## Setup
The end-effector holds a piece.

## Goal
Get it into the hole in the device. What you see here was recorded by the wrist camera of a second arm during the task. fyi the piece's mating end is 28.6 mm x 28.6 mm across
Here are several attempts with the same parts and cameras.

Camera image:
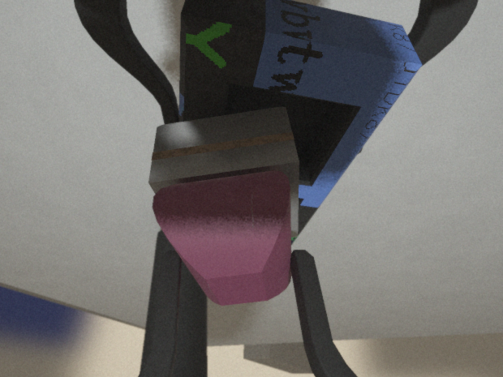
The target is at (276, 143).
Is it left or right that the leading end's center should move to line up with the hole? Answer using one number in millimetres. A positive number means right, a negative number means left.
12
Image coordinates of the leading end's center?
(230, 157)

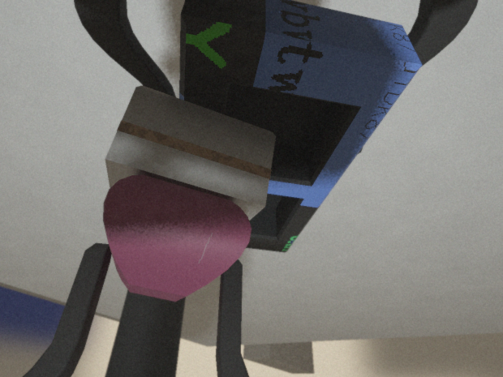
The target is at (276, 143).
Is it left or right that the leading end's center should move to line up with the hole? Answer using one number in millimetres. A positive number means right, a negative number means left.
20
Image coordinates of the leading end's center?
(197, 144)

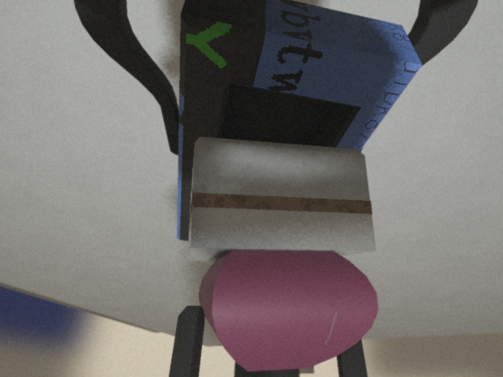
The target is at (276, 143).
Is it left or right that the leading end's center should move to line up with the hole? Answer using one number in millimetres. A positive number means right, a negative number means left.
3
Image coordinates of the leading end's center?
(262, 171)

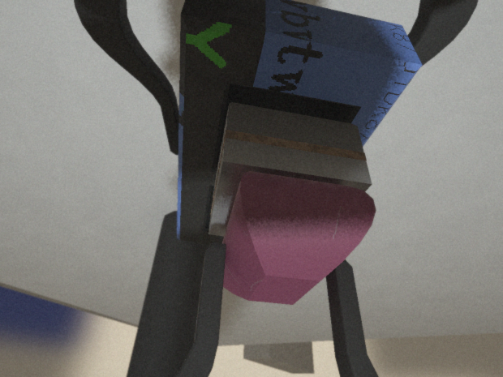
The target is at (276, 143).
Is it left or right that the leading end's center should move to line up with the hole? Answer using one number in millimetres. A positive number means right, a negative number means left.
0
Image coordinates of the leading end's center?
(276, 154)

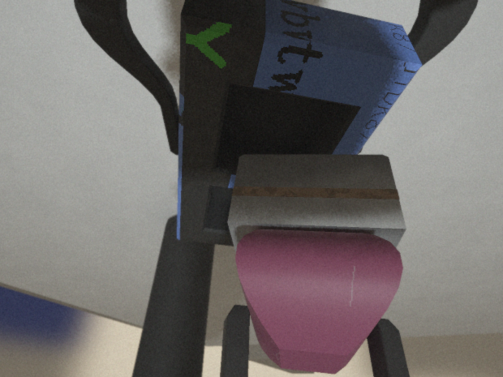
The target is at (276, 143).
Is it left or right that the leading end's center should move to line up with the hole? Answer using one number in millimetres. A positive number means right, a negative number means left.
-7
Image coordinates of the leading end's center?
(307, 196)

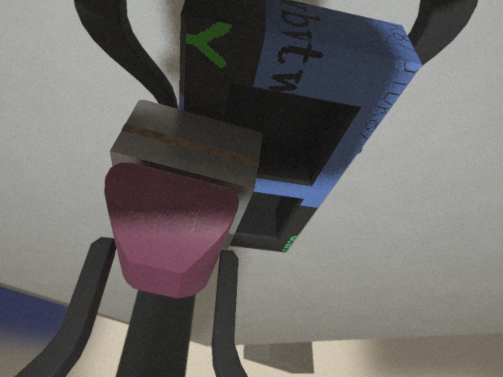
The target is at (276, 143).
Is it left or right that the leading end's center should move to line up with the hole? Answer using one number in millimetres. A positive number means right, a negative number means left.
21
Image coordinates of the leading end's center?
(196, 155)

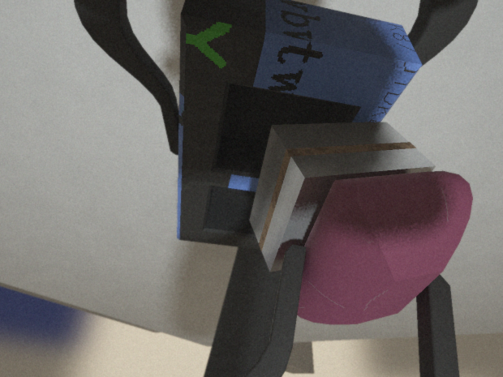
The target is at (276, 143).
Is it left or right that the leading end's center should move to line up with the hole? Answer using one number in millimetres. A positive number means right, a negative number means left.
-8
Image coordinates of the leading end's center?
(310, 171)

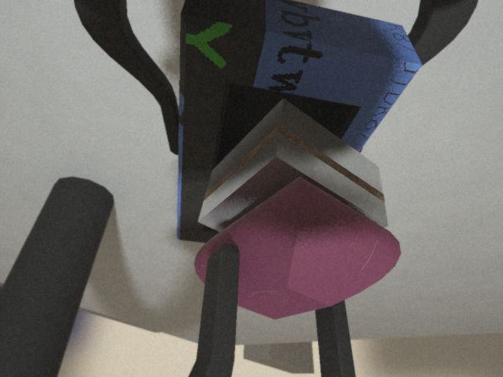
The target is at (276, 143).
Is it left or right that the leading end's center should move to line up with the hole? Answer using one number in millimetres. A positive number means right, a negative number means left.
-3
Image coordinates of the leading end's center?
(290, 164)
